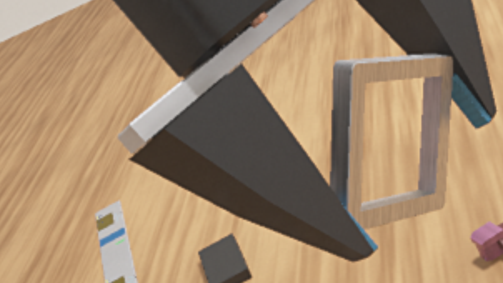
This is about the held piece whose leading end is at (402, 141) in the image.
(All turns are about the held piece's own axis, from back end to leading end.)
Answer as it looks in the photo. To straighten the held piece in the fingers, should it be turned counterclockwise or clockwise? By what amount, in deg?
counterclockwise, 30 deg

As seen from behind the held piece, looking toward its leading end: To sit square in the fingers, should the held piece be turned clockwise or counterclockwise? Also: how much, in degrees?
clockwise, 30 deg

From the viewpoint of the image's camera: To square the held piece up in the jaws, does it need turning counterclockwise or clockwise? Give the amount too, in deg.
counterclockwise, 30 deg
